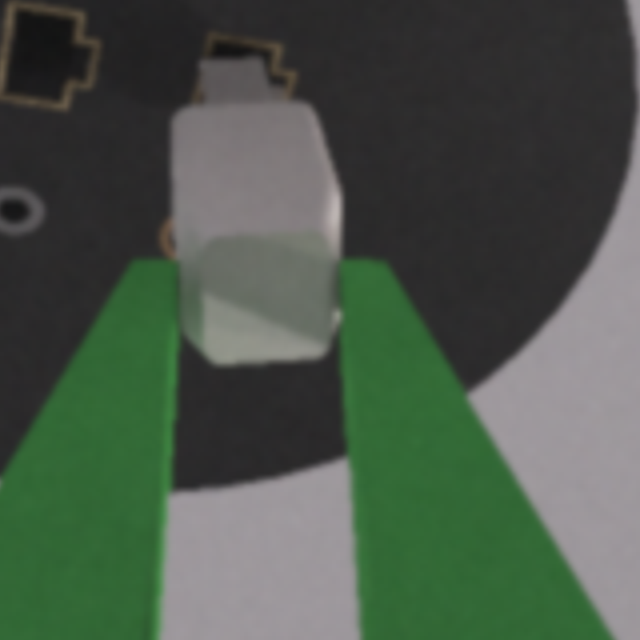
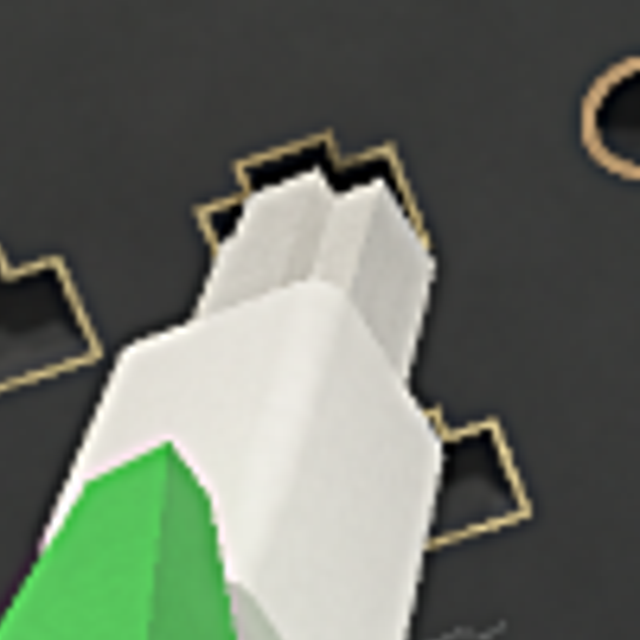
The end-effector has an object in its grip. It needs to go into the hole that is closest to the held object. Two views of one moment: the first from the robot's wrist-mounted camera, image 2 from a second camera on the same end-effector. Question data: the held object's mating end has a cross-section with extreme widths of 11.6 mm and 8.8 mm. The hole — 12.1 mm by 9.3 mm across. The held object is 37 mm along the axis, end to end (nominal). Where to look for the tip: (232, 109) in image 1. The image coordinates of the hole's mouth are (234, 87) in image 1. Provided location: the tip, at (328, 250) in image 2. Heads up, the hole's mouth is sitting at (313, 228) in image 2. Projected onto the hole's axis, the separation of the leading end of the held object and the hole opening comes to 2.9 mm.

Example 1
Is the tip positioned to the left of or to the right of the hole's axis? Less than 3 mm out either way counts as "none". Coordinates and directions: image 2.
none

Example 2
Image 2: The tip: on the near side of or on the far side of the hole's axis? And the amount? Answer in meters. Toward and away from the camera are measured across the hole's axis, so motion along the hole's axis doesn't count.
0.000 m
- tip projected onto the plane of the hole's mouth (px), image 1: (232, 92)
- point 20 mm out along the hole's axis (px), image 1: (233, 218)

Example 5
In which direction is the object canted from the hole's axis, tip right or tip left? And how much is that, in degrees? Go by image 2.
15° right

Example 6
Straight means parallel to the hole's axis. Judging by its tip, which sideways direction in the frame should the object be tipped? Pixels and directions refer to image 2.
Left
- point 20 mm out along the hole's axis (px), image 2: (342, 421)
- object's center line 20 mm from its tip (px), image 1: (248, 199)
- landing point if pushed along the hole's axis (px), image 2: (324, 225)

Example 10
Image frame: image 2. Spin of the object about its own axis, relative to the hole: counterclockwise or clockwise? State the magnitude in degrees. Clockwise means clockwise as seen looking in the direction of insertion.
12° counterclockwise
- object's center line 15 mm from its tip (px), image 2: (280, 403)

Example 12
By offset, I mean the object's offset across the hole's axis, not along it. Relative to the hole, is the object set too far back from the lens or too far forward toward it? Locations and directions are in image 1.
Too far back from the lens, 1 mm.

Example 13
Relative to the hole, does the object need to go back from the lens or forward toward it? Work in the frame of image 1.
Forward toward the lens, 1 mm.
